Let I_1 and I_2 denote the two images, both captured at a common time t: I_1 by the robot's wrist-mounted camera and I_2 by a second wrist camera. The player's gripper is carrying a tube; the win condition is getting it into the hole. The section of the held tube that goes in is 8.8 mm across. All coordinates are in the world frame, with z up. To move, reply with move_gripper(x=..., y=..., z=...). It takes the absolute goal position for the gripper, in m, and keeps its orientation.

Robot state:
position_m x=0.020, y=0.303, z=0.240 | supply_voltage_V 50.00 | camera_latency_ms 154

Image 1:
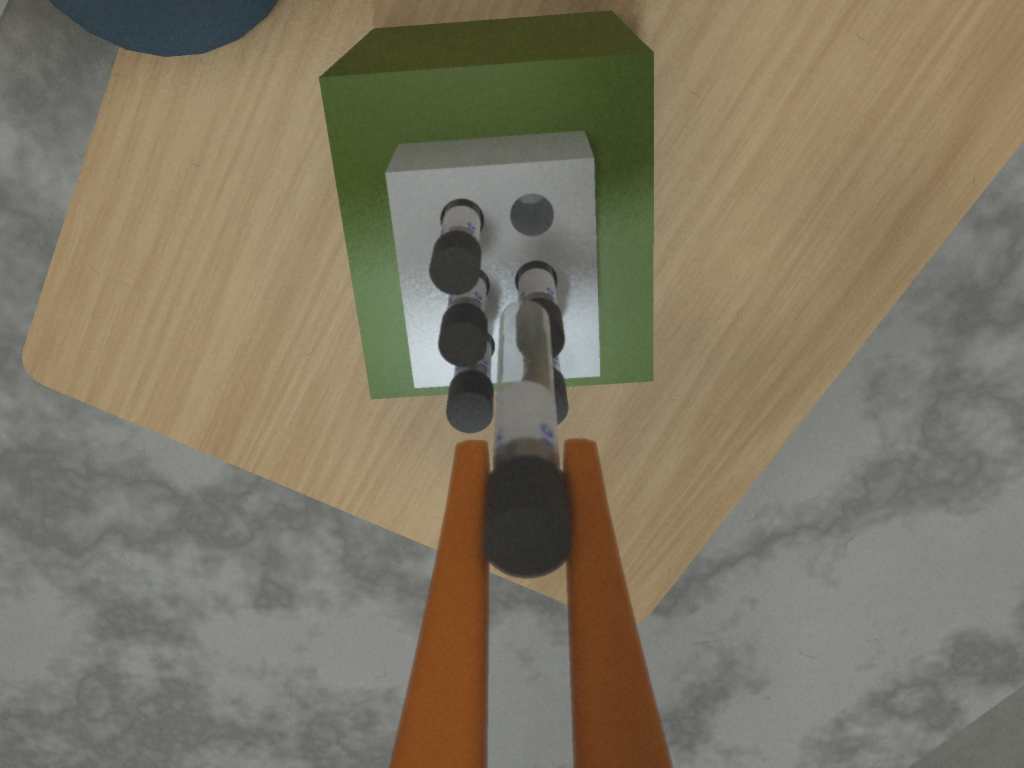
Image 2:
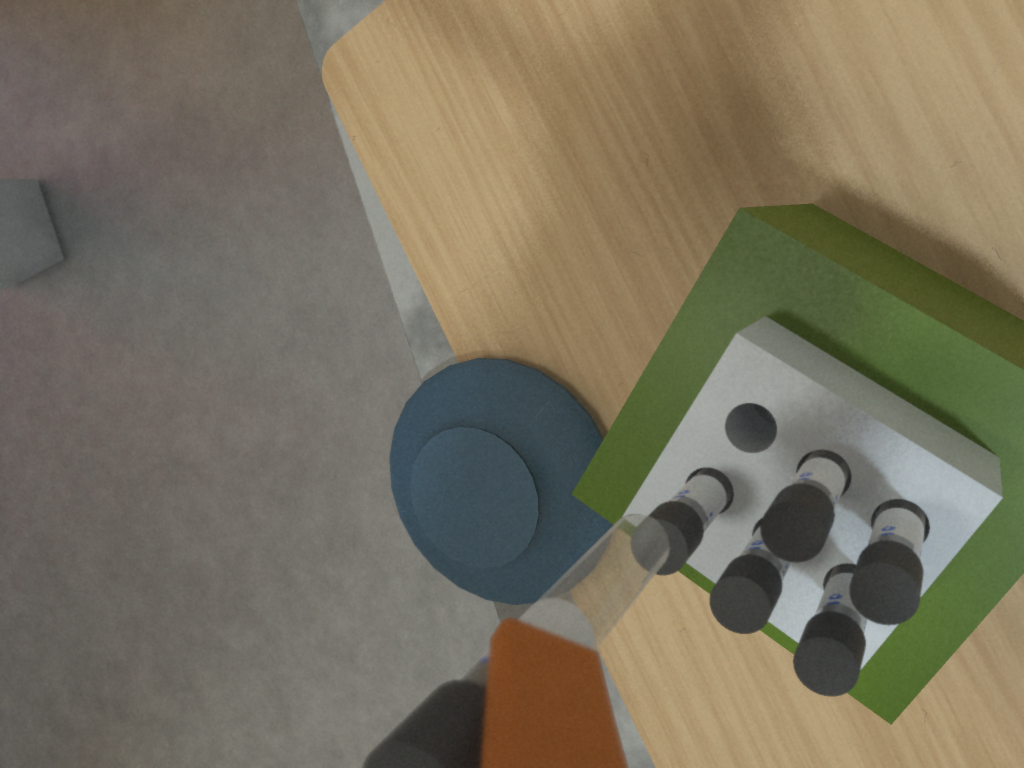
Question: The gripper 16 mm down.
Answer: move_gripper(x=0.020, y=0.303, z=0.224)
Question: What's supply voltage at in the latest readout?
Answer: 50.00 V
